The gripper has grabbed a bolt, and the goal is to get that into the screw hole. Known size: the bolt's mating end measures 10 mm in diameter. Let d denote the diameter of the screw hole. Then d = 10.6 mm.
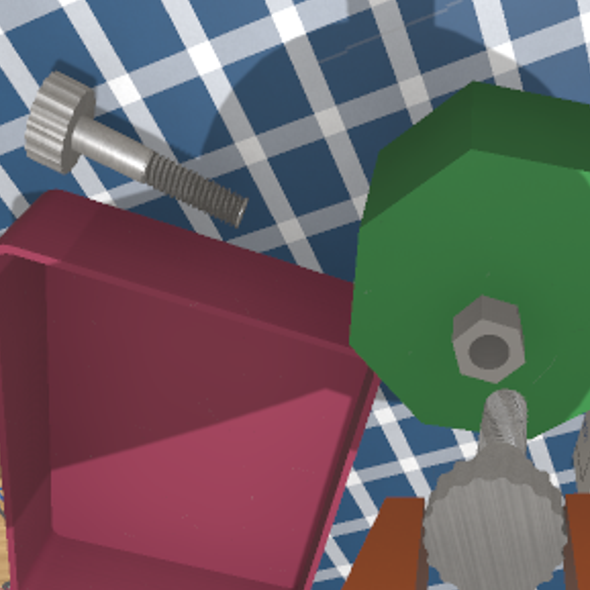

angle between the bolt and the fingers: 14°
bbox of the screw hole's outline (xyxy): [468, 334, 509, 369]
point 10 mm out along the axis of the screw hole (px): (489, 374)

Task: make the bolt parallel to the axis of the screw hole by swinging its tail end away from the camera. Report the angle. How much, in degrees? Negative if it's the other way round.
14

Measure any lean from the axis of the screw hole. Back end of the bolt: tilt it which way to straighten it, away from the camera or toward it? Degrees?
Away from the camera, 14°
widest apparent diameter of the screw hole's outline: 41 px
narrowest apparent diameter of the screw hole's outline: 35 px
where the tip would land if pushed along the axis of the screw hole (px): (502, 337)

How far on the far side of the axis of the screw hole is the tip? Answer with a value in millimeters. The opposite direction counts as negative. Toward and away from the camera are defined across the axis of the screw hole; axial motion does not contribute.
-4.3
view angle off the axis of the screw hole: 33°
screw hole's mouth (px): (489, 352)

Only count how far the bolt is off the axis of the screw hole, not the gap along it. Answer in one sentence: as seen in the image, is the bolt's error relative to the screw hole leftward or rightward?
Its error is rightward.

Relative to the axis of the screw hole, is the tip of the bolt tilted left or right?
right

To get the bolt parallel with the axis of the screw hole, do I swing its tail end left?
no
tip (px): (505, 408)
